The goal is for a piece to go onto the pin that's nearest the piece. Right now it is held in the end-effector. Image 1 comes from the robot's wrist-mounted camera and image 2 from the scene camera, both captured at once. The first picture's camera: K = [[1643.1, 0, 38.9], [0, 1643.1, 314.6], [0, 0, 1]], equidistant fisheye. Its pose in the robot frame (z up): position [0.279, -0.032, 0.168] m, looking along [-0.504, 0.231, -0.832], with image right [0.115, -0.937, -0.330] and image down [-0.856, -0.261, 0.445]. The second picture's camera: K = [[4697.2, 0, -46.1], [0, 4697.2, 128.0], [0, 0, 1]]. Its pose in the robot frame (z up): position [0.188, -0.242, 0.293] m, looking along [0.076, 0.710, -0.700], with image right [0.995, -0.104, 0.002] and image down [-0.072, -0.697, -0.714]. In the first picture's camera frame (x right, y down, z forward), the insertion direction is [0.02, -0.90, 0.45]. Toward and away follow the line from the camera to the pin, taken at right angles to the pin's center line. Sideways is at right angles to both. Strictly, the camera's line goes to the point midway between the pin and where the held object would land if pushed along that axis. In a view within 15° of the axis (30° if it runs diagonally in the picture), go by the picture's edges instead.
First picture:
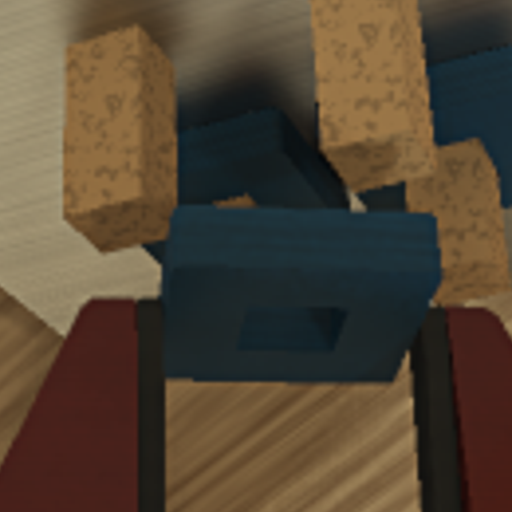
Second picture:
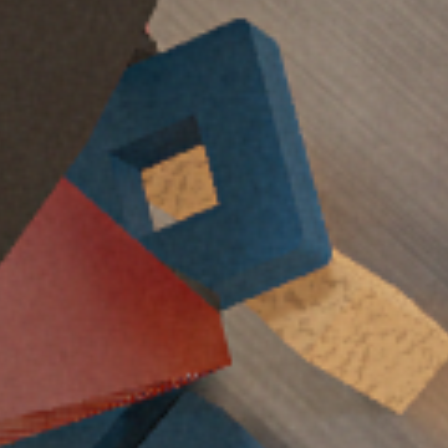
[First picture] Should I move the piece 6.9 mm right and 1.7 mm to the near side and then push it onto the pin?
Not yet. Turn the piece 30 deg counterclockwise, as seen from its back end. Then make that move, and guide it straight on.
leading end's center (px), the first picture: [288, 270]
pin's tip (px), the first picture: [380, 161]
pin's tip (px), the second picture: [302, 293]
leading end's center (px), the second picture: [194, 197]
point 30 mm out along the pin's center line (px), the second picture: [88, 165]
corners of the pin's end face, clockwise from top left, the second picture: [303, 230], [362, 285], [302, 357], [243, 301]
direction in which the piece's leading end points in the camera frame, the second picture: [0.51, 0.30, 0.81]
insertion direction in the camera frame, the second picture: [0.51, 0.30, 0.81]
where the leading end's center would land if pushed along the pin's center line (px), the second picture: [242, 226]
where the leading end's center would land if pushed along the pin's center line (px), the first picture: [283, 181]
